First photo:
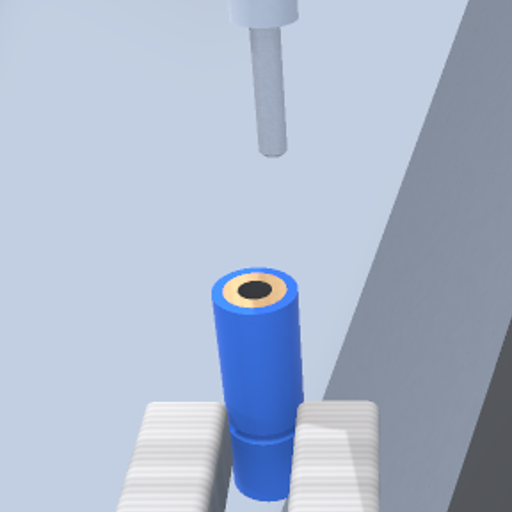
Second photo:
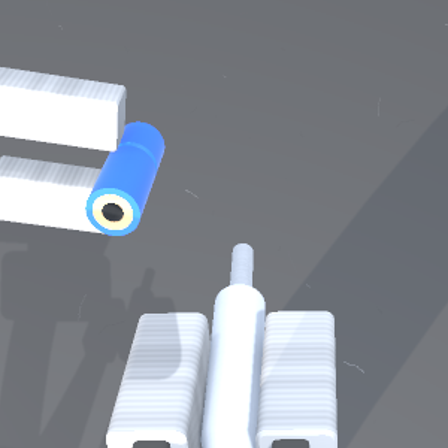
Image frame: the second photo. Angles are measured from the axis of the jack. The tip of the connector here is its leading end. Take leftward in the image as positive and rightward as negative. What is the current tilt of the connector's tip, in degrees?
2.4°

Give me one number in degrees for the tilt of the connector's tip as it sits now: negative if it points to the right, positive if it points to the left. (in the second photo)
+2.4°

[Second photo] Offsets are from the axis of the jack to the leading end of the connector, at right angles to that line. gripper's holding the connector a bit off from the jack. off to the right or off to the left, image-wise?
to the right
